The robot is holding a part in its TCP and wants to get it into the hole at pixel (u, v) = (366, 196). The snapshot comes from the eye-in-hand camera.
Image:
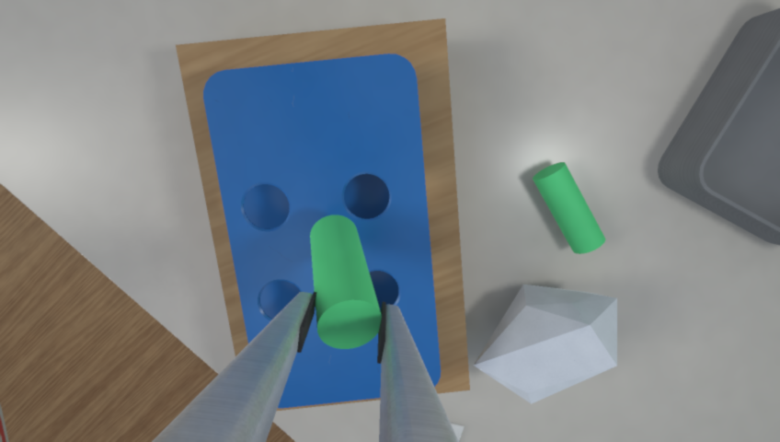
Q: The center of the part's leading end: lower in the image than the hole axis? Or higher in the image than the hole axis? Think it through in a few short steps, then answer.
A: Leading end at (334, 235), hole at (366, 196)
Gap along the axis ≈ 16.6 mm
Pushed straight in, it lands at (337, 229)
Its miss has a component of 32.0 px toward the bottom of the picture
Scale that way ≈ 1.78 px/mm
Offset = 32.0 / 1.78 = 18.0 mm
Final answer: lower
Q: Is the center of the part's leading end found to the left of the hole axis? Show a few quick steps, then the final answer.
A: Leading end at (334, 235), hole at (366, 196)
Gap along the axis ≈ 16.6 mm
Pushed straight in, it lands at (337, 229)
Its miss has a component of 29.8 px to the left
Scale that way ≈ 1.8 px/mm
Offset = 29.8 / 1.8 = 16.6 mm
Final answer: yes
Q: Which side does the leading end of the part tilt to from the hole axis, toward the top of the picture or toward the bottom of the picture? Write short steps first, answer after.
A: Leading end at (334, 235)
50 mm back along its center line: (345, 298)
If it were straight, that would be at (319, 264)
The difference has a component of 37.3 px toward the bottom of the picture
At about 2.39 px/mm, that's 37.3 / 2.39 = 15.6 mm
Its tail end leans asin(15.6 / 50) = 18° that way, so its leading end points toward the top of the picture
Final answer: up
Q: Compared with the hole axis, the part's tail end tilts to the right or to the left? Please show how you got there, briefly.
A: Leading end at (334, 235)
50 mm back along its center line: (345, 298)
If it were straight, that would be at (319, 264)
The difference has a component of 23.9 px to the right
At about 2.52 px/mm, that's 23.9 / 2.52 = 9.5 mm
Its tail end leans asin(9.5 / 50) = 11° that way, so its leading end points to the left
Final answer: right
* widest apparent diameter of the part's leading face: 47 px
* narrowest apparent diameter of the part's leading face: 40 px
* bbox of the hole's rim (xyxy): [343, 173, 389, 219]
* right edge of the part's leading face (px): (357, 233)
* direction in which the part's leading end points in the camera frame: [-0.22, -0.48, 0.85]
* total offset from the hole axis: 24.4 mm
